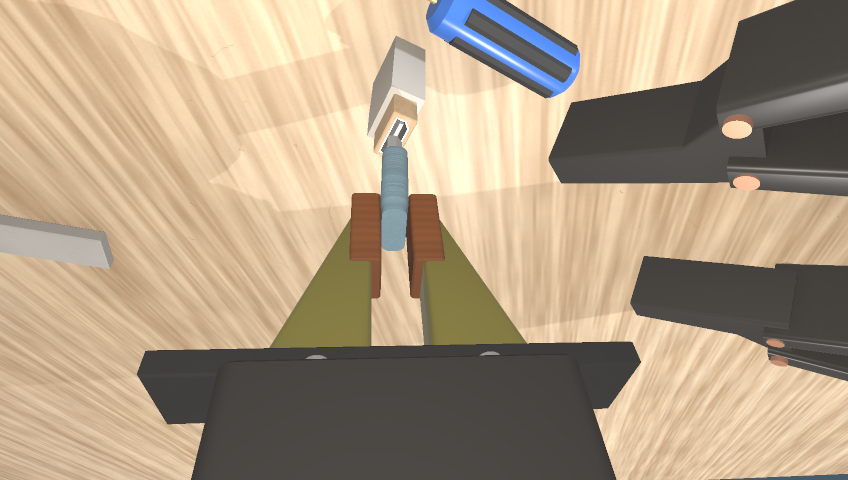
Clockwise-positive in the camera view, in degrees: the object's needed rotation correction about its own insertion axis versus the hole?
22°
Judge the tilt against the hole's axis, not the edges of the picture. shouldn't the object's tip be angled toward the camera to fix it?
yes
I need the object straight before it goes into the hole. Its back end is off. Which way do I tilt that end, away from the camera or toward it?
Away from the camera.
